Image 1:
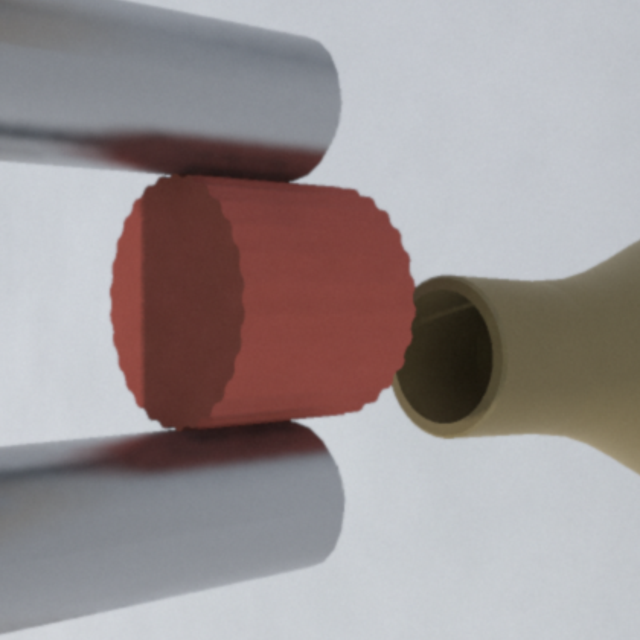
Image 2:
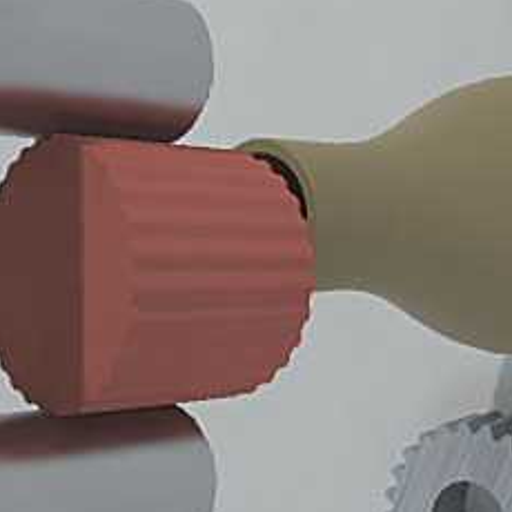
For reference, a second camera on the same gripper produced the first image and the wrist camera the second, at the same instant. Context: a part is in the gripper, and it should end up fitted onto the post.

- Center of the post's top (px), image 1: (440, 356)
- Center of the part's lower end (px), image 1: (330, 300)
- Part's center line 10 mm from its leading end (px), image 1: (220, 301)
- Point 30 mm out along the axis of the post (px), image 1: (67, 353)
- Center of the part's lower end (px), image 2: (223, 273)
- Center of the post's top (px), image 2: (257, 217)
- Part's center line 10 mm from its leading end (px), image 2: (104, 274)
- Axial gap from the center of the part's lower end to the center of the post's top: 7.7 mm
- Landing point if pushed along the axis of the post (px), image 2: (295, 268)
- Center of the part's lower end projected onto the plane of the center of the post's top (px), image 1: (407, 304)
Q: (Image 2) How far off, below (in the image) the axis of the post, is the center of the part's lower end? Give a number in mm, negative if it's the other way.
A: 3.9
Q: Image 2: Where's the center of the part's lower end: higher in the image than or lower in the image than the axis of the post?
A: Lower
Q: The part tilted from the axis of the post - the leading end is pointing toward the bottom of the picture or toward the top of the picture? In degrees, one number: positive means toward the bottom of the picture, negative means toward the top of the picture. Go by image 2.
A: 2.4
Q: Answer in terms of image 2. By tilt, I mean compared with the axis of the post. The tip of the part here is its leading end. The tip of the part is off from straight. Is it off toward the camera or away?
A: toward
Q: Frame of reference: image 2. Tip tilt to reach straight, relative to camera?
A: 2.9° away from the camera.
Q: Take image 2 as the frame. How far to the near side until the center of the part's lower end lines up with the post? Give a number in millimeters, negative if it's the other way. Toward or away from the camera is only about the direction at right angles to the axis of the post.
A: -3.6
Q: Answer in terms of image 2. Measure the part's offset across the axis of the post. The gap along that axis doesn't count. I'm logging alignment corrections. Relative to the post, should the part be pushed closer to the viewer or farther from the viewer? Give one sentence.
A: It should be pushed farther from the viewer.
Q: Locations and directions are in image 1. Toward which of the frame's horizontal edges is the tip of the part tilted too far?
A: Toward the top edge
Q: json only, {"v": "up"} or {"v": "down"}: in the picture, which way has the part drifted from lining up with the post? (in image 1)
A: {"v": "up"}
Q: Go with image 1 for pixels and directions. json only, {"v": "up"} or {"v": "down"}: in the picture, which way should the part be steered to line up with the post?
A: {"v": "down"}
